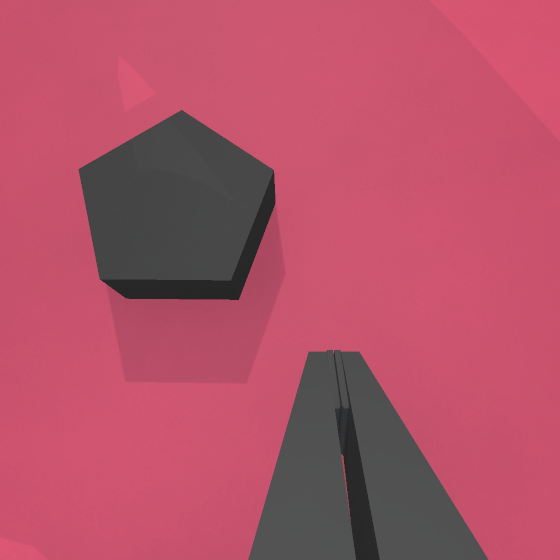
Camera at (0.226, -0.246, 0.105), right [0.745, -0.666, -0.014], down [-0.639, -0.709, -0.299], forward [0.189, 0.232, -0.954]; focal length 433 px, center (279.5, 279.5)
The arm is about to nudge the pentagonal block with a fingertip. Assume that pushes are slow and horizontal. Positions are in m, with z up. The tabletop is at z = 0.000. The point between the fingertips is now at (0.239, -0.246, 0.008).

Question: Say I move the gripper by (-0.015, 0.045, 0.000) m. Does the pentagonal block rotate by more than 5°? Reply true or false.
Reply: true

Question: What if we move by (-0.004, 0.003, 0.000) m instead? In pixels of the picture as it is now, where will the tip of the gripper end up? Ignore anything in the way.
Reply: (308, 374)

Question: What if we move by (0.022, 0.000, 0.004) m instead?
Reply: (405, 304)

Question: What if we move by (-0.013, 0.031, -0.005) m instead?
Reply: (201, 313)

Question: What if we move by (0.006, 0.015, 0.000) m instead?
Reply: (303, 305)
